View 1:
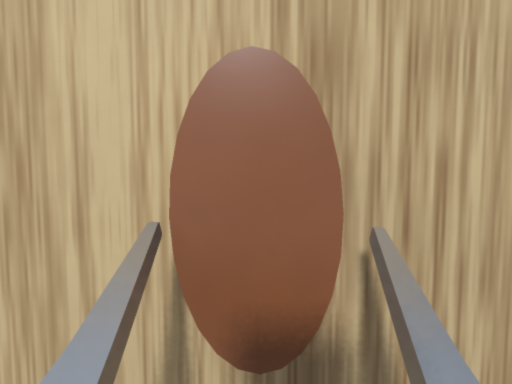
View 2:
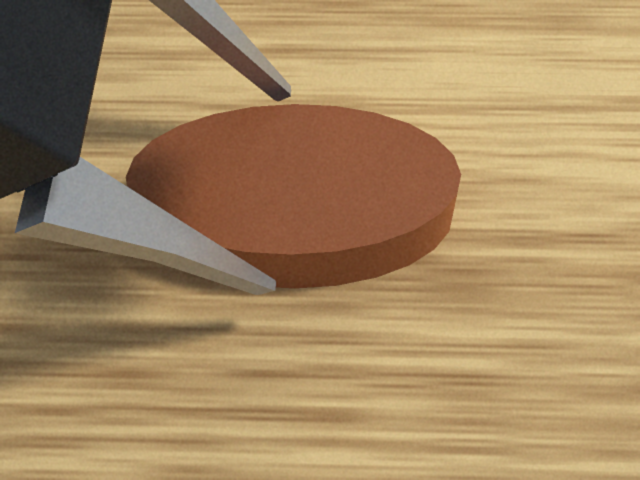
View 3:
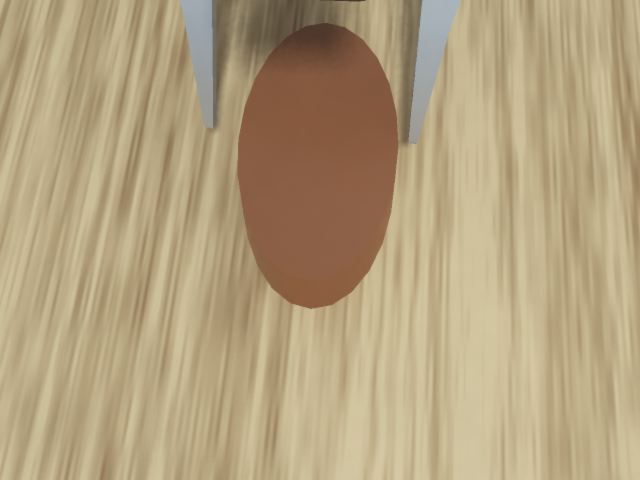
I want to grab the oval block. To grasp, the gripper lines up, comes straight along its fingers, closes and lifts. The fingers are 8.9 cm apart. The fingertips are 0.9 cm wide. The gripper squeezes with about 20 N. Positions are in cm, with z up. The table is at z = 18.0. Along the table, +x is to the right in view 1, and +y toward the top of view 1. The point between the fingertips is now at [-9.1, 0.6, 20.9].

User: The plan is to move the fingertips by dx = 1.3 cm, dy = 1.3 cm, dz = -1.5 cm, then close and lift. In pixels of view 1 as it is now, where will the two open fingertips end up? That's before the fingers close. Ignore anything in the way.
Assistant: [197, 195] and [390, 199]

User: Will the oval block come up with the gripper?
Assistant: No.

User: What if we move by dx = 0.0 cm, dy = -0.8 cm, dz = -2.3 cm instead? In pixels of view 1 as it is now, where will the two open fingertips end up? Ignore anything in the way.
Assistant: [175, 236] and [356, 240]
